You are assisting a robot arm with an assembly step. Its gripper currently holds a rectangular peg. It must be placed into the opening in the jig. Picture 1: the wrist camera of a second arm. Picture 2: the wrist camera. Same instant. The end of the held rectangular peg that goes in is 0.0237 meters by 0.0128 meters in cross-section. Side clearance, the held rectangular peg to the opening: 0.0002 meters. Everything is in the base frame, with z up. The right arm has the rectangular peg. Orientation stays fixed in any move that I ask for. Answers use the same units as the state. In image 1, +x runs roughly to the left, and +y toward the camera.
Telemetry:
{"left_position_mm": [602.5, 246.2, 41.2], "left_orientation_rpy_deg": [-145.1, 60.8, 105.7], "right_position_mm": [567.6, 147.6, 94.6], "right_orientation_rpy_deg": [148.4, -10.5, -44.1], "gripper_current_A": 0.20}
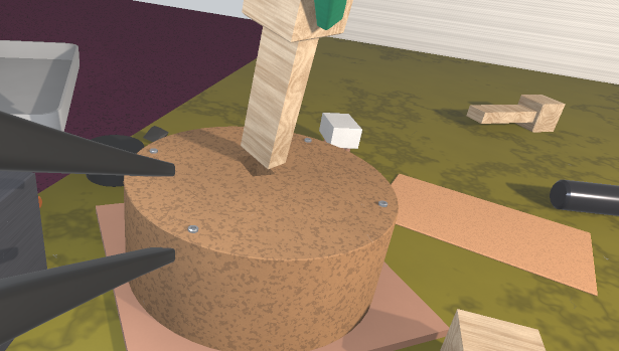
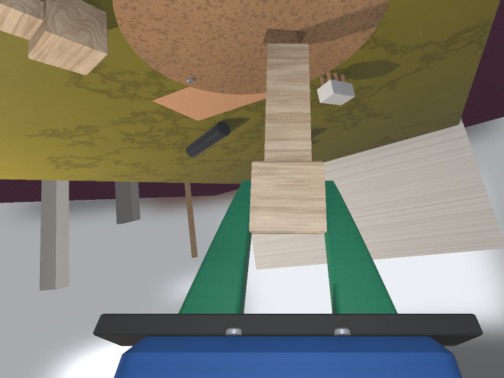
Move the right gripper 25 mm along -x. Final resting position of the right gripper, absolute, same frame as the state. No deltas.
[542.6, 147.6, 94.6]

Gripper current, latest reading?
0.20 A
